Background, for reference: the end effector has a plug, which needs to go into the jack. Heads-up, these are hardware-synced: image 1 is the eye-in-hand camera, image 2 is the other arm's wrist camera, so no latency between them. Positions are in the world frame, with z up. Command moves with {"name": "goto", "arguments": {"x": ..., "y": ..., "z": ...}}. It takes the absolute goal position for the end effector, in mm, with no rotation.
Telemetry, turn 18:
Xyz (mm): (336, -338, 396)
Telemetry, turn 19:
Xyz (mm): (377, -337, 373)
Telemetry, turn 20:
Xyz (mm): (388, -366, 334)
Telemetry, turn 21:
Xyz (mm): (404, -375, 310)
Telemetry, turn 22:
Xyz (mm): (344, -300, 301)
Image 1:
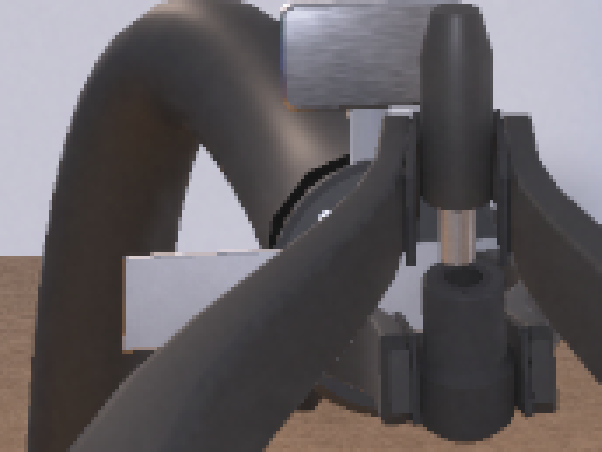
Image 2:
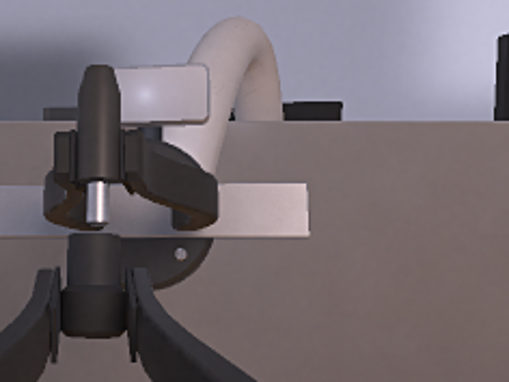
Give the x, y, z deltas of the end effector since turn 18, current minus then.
(8, 38, -95)

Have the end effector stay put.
{"name": "goto", "arguments": {"x": 344, "y": -300, "z": 301}}
